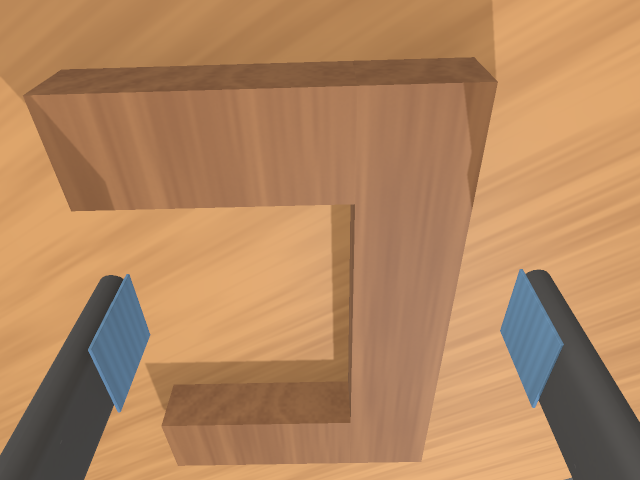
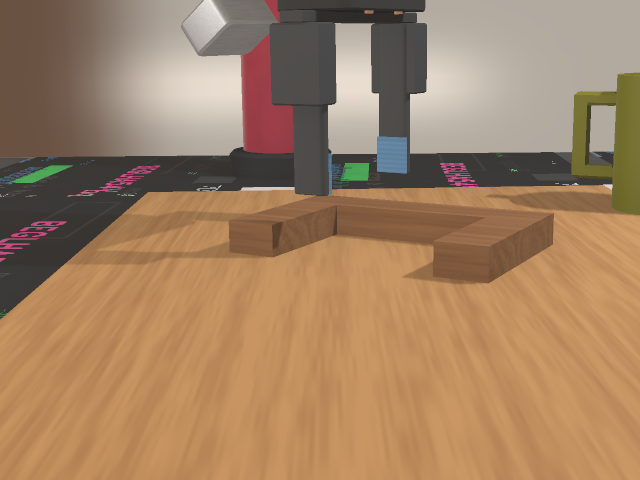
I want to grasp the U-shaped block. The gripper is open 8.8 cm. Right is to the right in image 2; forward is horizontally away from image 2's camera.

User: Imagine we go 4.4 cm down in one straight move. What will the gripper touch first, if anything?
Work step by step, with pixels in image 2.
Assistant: Path of the gripper's tip: [356, 182] to [356, 256]
Height above the table: 3.4 cm to -1.0 cm
After 3.4 cm, a finger hits the table at [377, 225].
Answer: The table
